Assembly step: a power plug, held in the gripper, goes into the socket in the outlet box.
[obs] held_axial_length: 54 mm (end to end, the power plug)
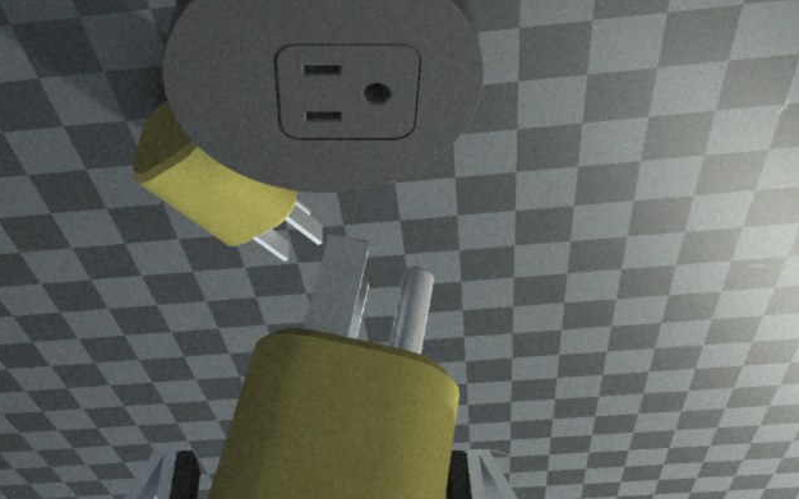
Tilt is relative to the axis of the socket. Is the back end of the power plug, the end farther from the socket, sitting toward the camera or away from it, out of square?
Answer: Away from it
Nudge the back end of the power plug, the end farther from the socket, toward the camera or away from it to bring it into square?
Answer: Toward the camera
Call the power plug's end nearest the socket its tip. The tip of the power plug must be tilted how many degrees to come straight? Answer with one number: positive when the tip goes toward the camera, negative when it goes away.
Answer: -7°
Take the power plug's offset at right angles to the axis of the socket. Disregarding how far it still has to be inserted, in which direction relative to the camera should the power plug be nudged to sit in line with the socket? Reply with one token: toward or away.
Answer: away
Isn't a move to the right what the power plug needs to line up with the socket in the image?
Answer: No
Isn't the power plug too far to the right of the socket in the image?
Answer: Yes
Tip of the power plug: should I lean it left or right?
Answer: Left.
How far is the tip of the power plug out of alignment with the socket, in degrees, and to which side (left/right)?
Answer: 13 degrees, right
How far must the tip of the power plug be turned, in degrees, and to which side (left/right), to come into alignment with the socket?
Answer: 13 degrees, left
